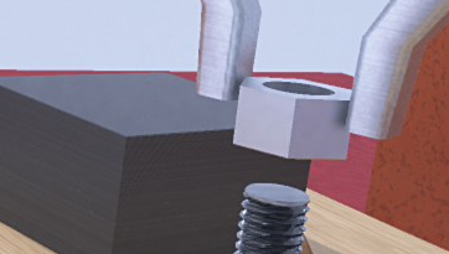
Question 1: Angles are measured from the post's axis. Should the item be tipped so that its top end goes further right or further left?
right

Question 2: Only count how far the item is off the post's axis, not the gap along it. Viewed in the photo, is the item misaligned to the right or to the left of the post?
Right
